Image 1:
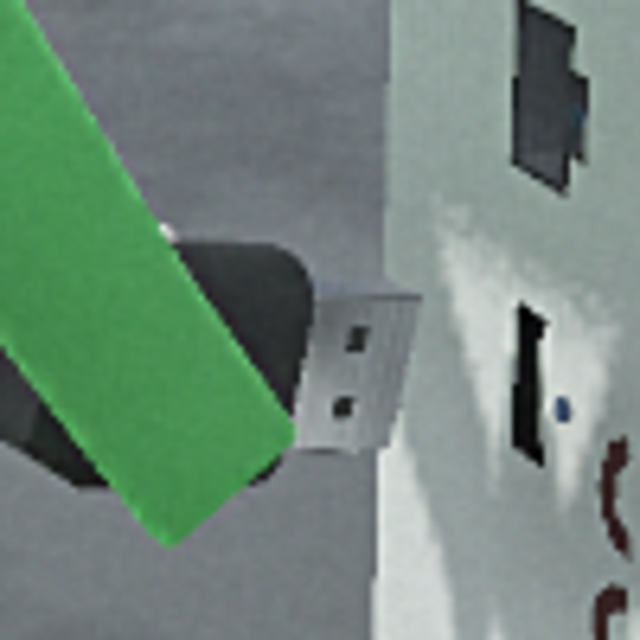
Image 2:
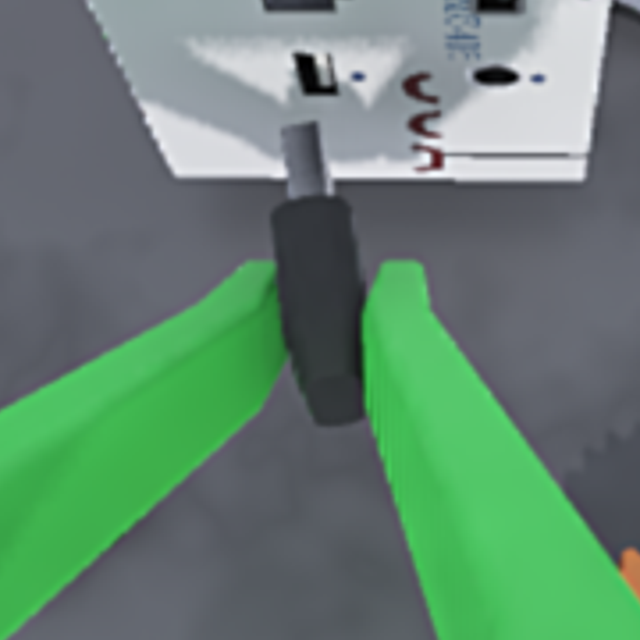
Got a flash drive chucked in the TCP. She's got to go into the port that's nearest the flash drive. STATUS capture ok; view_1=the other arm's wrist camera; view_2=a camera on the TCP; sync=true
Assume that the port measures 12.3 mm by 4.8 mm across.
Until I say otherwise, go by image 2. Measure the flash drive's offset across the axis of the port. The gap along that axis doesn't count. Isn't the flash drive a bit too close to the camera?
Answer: Yes
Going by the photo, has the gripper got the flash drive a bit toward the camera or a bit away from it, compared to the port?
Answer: A bit toward the camera, 4 mm.
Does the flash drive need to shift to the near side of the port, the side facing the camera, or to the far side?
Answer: far
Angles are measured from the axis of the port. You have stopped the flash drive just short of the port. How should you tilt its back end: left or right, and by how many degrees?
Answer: Left, 8°
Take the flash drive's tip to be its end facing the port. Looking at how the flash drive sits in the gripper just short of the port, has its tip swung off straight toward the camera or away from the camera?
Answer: Its tip has swung 15° away from the camera.
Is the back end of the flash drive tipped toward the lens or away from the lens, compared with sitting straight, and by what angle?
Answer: Toward the lens, 15°
